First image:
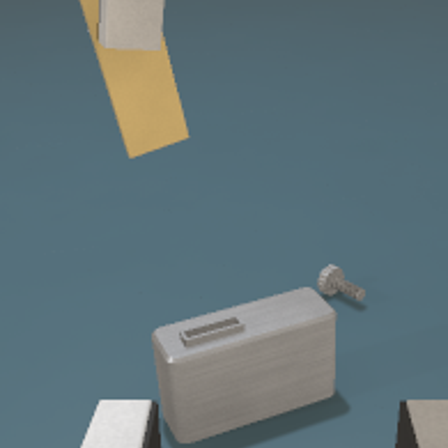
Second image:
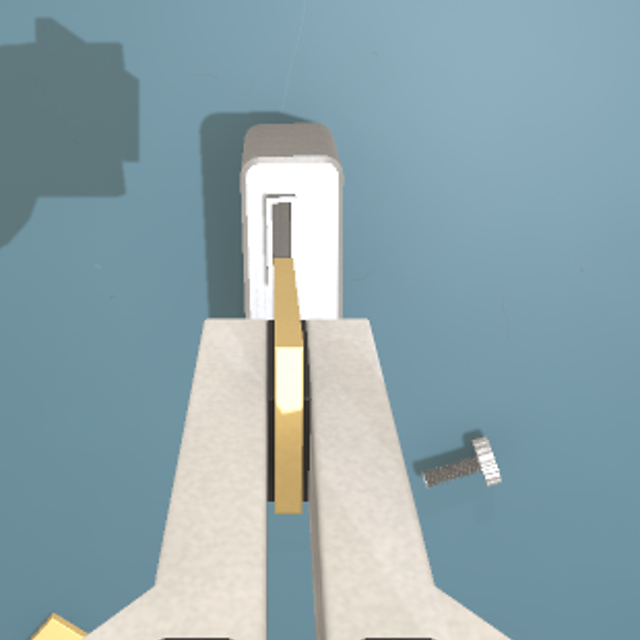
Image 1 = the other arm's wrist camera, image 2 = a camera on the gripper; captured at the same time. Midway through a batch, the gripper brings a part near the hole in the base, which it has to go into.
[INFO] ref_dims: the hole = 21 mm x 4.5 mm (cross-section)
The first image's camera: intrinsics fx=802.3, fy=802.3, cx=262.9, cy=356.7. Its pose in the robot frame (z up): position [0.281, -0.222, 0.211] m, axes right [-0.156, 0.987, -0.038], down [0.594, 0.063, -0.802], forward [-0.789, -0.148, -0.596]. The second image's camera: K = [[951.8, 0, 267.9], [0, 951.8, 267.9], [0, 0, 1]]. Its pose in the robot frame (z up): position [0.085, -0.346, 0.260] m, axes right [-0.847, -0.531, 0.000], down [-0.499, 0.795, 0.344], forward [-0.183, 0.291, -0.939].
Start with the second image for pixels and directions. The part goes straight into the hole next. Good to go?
Not yet. Swing the part's tail end 9 deg away from the viewer, pivoting on its leading end. Shift the part 12.1 mm away from the viewer. Then push it straight in.
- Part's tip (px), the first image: [158, 146]
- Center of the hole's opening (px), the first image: [211, 327]
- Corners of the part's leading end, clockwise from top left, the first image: [127, 155], [186, 134], [189, 138], [130, 158]
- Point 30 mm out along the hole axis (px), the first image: [205, 256]
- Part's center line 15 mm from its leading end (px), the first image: [145, 100]
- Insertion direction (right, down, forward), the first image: [0.04, 0.80, 0.60]
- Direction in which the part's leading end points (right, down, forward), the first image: [0.18, 0.75, 0.64]
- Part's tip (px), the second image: [283, 316]
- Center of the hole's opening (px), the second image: [281, 244]
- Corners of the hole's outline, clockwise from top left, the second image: [271, 202], [290, 202], [291, 285], [273, 285]
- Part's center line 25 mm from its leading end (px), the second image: [285, 360]
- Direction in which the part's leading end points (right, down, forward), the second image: [0.00, -0.20, 0.98]
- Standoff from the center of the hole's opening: 72.4 mm
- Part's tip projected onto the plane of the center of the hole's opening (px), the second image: [278, 196]
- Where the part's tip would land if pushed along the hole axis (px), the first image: [181, 336]
